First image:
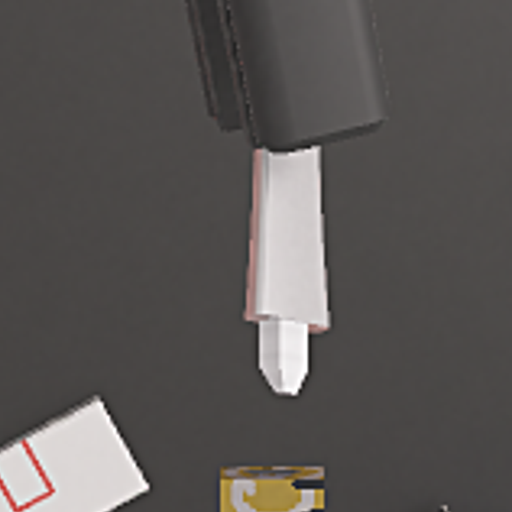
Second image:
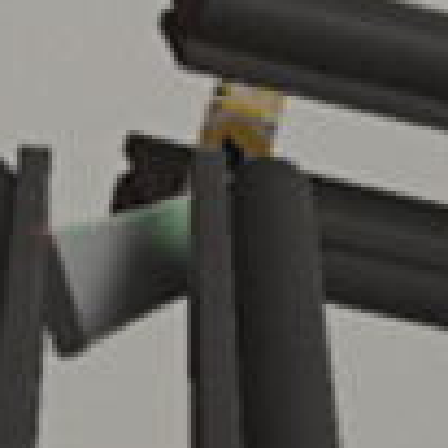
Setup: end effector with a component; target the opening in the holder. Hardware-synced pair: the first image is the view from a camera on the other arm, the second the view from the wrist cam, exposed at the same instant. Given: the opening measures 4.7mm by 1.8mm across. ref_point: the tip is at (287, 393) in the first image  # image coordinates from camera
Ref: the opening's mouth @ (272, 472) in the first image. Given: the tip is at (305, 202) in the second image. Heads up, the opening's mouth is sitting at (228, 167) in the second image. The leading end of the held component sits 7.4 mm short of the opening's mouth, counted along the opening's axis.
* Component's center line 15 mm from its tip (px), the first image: (287, 212)
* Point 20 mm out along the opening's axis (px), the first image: (272, 229)
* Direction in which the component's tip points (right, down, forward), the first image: [0.00, 0.94, -0.35]
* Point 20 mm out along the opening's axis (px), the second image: (205, 244)
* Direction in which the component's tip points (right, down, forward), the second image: [0.45, 0.08, 0.89]
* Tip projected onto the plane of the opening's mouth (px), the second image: (309, 175)
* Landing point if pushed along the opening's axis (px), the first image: (287, 486)
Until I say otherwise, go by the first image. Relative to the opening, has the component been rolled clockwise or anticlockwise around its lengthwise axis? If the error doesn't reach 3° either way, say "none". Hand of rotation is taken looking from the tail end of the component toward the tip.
Anticlockwise
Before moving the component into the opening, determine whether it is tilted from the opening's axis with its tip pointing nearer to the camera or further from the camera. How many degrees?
Nearer, 21°
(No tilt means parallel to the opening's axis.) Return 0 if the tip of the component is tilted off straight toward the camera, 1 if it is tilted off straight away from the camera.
0
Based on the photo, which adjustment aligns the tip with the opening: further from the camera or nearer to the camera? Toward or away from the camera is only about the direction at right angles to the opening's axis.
Further
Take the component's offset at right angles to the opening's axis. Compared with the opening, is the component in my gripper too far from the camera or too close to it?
It's too close to the camera.
